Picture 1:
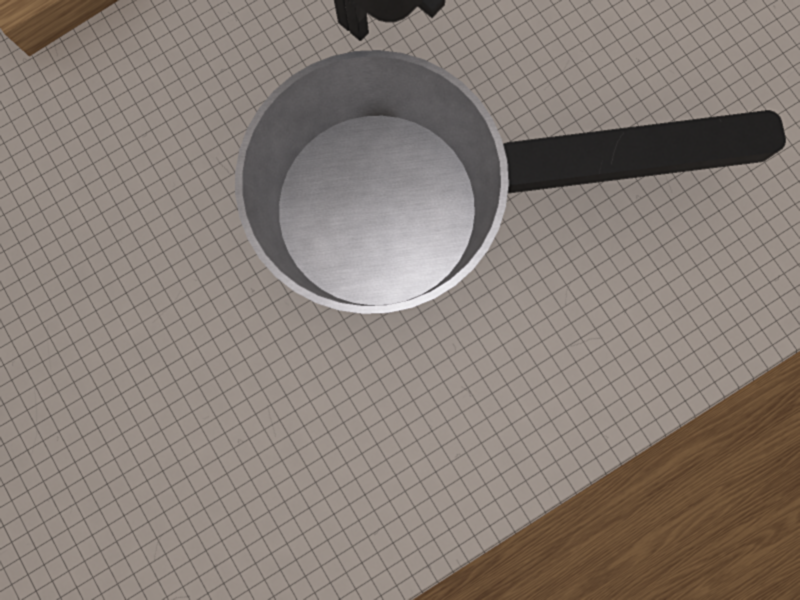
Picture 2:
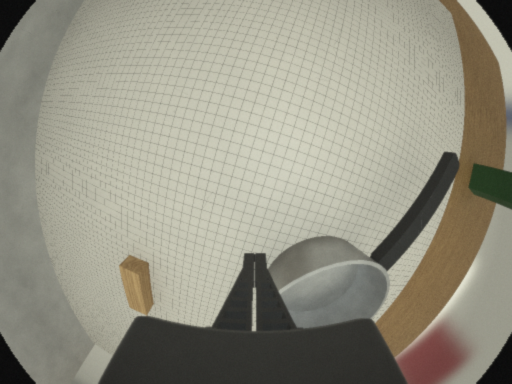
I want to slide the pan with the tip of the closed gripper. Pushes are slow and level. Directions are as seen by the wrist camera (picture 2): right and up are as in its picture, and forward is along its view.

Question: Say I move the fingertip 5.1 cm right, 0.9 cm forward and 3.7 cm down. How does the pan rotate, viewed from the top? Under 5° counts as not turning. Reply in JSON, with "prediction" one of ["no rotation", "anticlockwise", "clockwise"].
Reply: {"prediction": "no rotation"}

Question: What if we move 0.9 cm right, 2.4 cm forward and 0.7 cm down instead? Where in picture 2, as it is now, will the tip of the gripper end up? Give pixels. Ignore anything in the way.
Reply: (265, 254)

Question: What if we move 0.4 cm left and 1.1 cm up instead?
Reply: (250, 243)

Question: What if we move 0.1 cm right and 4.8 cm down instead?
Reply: (255, 305)
